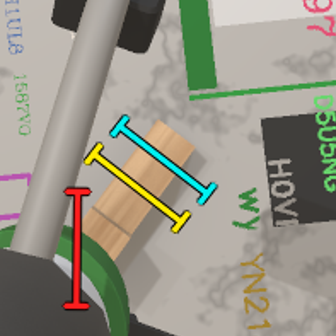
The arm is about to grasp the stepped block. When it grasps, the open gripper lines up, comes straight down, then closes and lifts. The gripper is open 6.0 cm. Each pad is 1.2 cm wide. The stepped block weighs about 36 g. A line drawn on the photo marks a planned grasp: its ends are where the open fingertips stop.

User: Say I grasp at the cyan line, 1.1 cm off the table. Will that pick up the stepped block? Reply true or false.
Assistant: true
